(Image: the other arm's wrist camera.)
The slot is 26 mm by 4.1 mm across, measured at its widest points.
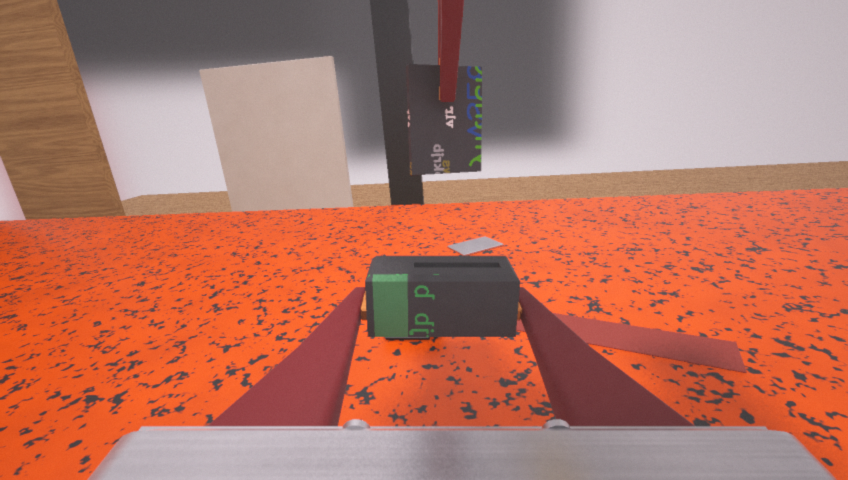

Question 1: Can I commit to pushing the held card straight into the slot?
No. Tilt the held card's back end 5 degrees toward the viewer, pivoting on its leading end. Twist it 21 degrees clockwise, as seen from its back end. Move the held card 3.8 mm to the right and 15.3 mm toward the viewer. Then push it straight in.
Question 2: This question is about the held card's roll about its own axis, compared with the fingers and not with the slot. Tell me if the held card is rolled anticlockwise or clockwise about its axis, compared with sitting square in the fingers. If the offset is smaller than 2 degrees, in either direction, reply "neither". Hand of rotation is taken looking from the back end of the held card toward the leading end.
anticlockwise
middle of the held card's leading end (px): [446, 173]
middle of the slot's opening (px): [456, 264]
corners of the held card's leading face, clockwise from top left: [409, 175], [478, 171], [481, 171], [412, 175]
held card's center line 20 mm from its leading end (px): [445, 107]
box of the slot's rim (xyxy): [413, 262, 500, 267]
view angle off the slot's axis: 68 degrees
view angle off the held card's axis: 86 degrees
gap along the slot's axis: 25.1 mm
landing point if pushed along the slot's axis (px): [445, 247]
